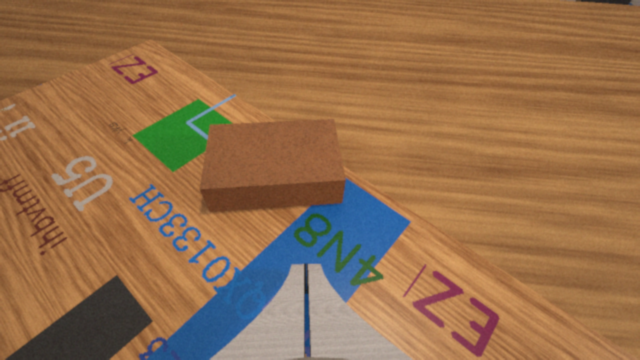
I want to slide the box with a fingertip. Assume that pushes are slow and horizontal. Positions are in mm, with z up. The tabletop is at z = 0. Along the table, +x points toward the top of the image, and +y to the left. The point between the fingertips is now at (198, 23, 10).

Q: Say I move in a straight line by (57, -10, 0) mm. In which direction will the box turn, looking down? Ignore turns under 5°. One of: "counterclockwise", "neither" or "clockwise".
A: counterclockwise
